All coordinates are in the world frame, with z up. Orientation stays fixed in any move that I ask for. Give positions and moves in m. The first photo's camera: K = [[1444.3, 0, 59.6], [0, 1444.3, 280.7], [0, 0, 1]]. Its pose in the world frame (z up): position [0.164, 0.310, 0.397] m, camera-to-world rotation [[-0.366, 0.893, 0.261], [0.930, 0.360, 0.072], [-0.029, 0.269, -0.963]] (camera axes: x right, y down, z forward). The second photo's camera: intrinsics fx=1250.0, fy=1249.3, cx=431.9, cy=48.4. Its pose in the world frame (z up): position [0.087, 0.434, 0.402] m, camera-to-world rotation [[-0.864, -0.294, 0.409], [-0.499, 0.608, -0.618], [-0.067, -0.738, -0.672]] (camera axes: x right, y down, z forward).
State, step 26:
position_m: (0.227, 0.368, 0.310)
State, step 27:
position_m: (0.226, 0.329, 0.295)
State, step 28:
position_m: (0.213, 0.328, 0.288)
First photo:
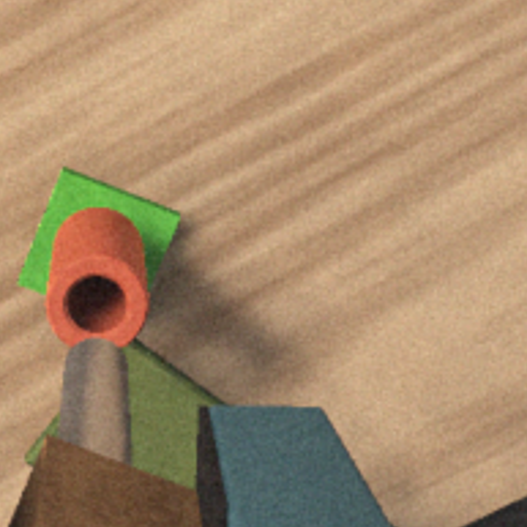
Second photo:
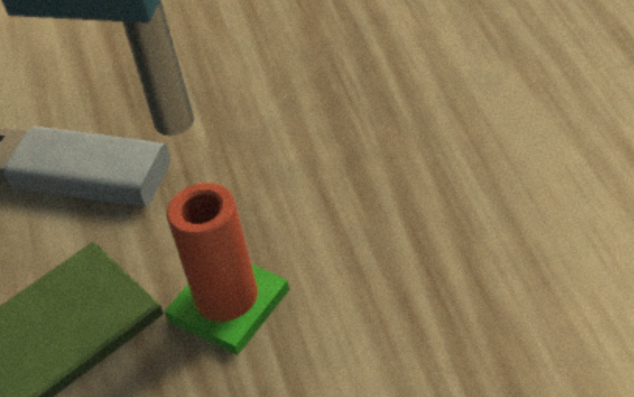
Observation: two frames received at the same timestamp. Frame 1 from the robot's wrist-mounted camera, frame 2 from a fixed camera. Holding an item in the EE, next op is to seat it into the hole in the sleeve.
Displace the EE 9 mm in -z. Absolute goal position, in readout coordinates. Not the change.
(0.213, 0.328, 0.279)
